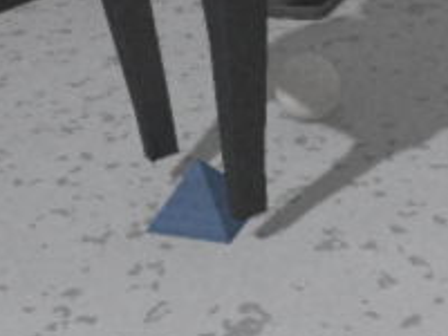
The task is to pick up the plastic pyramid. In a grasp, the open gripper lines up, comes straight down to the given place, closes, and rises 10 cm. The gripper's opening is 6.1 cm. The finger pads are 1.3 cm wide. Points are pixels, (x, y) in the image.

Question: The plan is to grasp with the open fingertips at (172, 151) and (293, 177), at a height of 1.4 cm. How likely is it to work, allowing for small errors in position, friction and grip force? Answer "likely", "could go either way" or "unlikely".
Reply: unlikely
